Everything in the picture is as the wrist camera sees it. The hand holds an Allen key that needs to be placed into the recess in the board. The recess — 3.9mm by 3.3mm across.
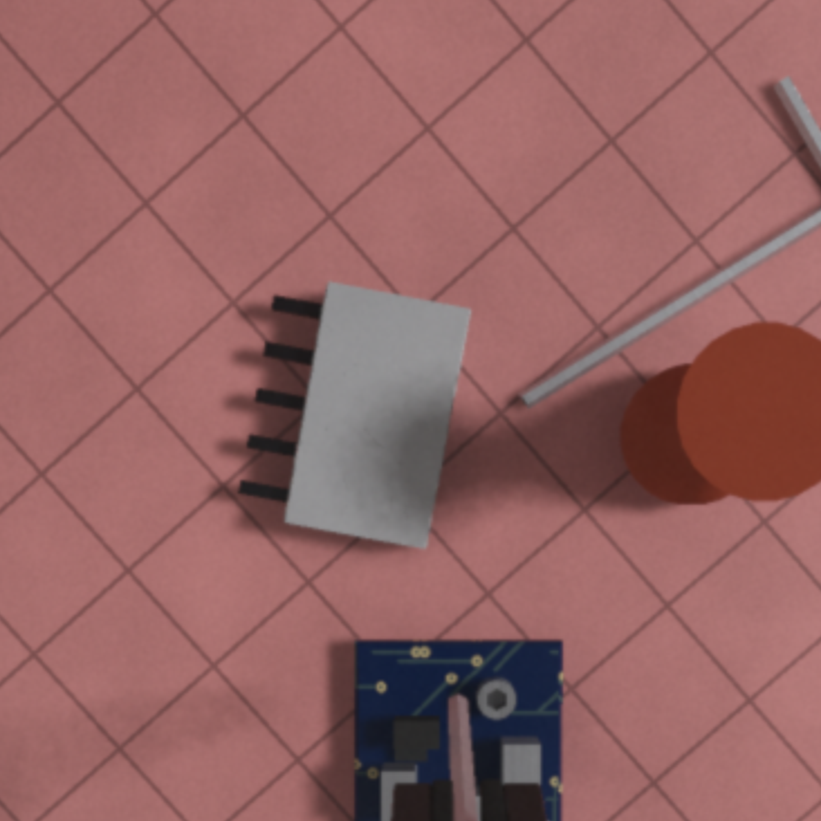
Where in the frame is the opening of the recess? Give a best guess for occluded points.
[496, 699]
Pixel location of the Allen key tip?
[457, 703]
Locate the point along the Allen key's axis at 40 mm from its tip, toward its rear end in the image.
[463, 803]
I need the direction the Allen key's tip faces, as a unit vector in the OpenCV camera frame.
[0.00, -0.19, 0.98]
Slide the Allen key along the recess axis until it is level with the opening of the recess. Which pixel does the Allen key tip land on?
[454, 683]
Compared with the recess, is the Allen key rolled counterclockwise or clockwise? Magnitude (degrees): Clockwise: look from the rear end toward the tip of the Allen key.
Unclear from this view: somewhere between 5° clockwise and 23° counterclockwise. A closer look or another angle would help.
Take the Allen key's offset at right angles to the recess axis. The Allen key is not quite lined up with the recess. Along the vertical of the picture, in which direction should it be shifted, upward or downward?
Downward
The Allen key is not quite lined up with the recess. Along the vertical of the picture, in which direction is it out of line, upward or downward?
Upward
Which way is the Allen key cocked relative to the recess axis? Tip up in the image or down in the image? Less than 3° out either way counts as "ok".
Up
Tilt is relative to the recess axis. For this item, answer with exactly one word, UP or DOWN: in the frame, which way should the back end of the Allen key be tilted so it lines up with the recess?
UP
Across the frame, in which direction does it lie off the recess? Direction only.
left
